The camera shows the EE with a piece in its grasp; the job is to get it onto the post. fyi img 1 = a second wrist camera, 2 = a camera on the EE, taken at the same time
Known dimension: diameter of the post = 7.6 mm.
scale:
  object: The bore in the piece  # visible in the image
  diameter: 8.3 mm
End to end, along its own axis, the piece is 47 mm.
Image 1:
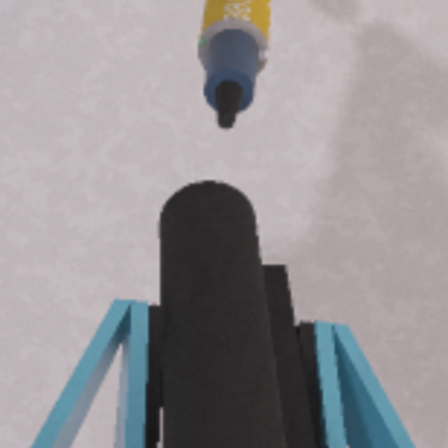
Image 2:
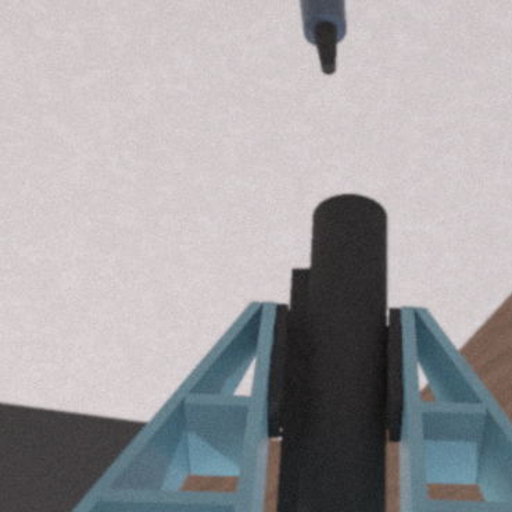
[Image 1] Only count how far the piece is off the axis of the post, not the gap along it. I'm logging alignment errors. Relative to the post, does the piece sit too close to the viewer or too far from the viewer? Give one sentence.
It sits too close to the viewer.

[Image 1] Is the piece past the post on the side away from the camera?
No

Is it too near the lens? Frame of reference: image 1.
Yes

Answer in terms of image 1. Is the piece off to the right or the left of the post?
It's off to the left.

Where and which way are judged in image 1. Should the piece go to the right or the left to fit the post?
It should go to the right.

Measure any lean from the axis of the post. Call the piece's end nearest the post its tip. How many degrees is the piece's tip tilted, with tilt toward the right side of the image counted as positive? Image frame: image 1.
-5.9°
